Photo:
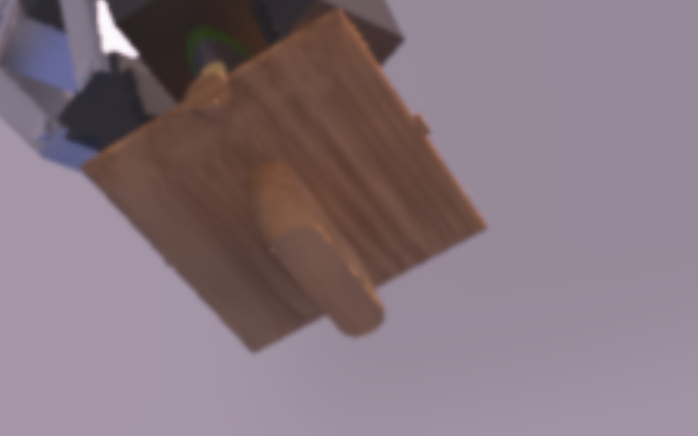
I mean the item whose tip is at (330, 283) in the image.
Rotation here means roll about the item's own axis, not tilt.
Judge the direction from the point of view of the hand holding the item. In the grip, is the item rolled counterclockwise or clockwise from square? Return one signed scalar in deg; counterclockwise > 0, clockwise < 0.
24
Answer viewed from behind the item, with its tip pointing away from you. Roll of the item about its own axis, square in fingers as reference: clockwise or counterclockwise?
counterclockwise
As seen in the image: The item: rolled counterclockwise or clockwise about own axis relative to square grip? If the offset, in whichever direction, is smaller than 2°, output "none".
clockwise
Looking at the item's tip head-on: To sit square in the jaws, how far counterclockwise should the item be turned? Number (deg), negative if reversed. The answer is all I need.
24
